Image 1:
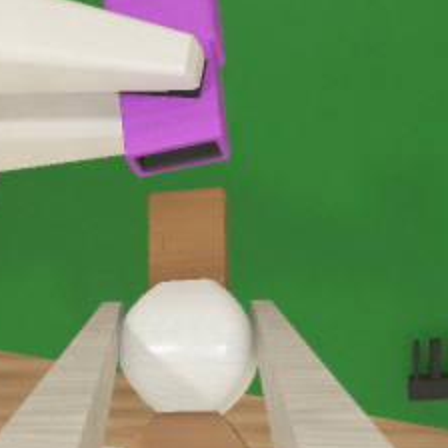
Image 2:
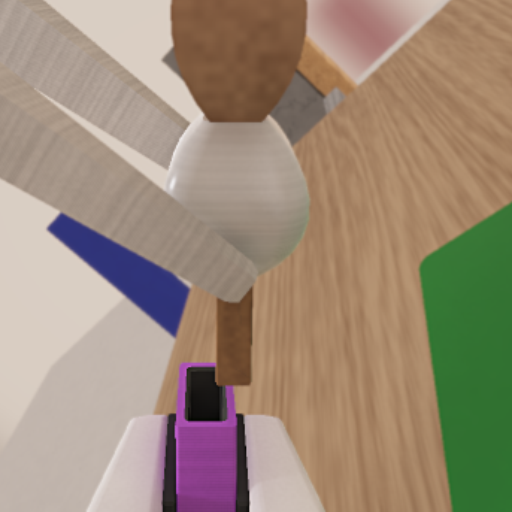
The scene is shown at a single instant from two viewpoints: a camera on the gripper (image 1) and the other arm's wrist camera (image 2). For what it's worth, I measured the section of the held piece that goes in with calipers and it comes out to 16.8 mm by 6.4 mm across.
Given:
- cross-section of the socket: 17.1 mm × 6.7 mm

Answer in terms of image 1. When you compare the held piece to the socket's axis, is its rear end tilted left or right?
Left
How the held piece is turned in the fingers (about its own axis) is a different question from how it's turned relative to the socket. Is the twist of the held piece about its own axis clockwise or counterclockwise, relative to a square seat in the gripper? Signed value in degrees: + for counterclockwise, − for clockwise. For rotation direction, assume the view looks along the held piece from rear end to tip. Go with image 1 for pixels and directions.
10
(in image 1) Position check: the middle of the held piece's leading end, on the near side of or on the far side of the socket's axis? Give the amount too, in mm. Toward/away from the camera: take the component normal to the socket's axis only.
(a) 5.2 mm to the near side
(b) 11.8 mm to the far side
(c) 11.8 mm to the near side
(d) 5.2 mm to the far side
d
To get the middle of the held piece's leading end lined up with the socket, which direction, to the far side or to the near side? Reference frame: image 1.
Near side
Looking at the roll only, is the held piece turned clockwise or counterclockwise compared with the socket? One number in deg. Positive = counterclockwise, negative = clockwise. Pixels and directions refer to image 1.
-2
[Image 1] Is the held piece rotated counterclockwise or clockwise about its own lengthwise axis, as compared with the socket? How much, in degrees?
2 degrees clockwise
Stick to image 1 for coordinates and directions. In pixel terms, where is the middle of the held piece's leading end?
[188, 195]
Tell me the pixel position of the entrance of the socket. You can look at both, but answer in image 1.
[178, 157]
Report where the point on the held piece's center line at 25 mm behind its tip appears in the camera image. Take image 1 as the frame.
[189, 304]
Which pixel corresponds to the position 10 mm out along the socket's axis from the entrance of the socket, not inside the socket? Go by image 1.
[183, 200]
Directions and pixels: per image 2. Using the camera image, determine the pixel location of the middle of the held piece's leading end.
[232, 359]
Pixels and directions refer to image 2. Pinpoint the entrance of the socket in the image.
[205, 391]
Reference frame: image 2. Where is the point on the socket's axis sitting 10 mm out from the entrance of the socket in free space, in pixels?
[205, 345]
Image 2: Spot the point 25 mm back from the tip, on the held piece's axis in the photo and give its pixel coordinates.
[233, 242]
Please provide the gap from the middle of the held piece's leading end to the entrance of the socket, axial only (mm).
6.9
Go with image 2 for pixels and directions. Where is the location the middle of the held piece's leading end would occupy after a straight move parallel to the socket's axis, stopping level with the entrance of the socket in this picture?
[232, 390]
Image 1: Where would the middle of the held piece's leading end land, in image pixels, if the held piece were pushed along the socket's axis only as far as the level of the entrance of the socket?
[185, 167]
